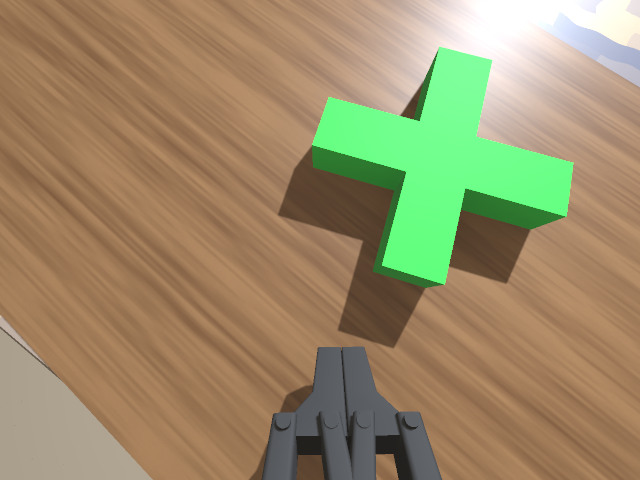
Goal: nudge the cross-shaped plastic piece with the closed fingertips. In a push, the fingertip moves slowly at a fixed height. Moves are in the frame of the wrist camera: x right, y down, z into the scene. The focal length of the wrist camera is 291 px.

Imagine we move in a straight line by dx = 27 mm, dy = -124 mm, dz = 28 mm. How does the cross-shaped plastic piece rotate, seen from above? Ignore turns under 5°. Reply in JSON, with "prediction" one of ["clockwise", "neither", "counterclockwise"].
{"prediction": "clockwise"}
